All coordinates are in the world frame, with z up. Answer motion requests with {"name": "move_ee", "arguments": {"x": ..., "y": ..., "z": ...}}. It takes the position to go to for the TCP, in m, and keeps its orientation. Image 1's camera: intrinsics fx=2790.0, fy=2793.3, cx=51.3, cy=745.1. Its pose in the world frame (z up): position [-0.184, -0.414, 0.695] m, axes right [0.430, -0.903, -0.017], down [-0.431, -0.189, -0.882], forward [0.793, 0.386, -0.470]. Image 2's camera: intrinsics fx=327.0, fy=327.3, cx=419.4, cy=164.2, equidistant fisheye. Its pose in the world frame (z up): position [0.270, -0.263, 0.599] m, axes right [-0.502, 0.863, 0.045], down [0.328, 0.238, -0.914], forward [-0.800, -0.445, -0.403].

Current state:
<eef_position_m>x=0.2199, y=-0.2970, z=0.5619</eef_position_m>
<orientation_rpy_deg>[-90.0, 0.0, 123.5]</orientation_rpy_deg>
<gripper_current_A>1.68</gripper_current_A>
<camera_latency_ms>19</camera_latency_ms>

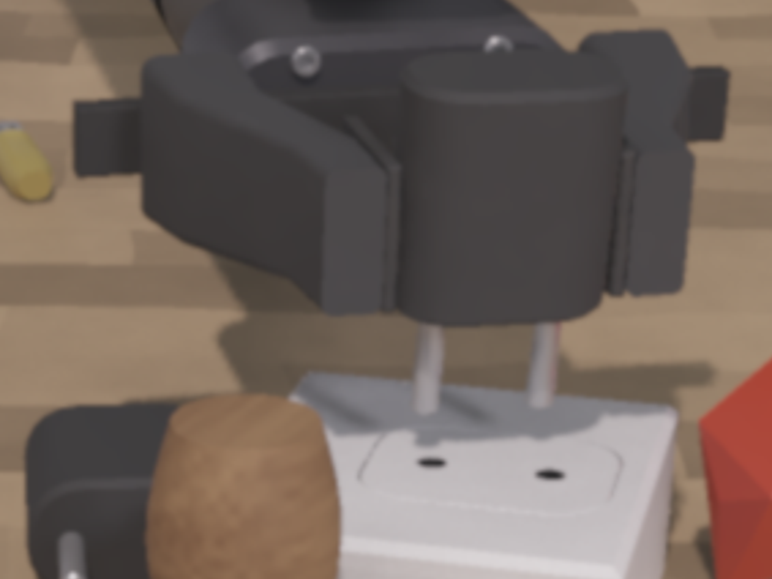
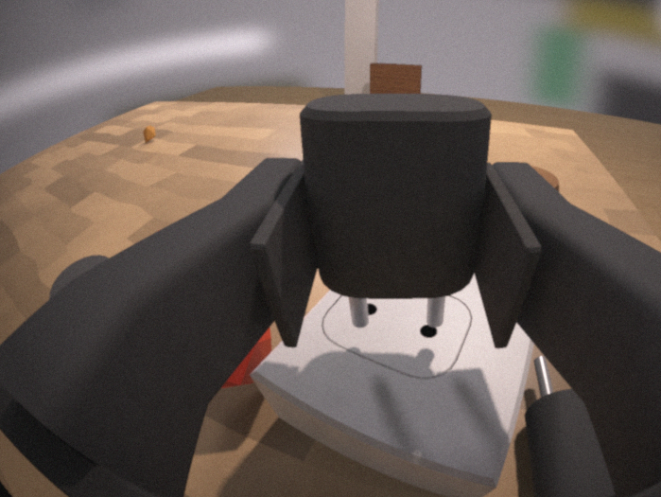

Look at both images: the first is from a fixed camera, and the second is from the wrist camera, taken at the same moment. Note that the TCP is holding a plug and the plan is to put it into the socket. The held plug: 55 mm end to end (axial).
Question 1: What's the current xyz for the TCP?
x=0.2199, y=-0.2970, z=0.5619
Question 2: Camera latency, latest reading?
19 ms
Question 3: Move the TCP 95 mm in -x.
{"name": "move_ee", "arguments": {"x": 0.1249, "y": -0.2970, "z": 0.5619}}
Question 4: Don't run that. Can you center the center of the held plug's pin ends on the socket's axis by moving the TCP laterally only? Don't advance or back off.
{"name": "move_ee", "arguments": {"x": 0.2138, "y": -0.3009, "z": 0.5619}}
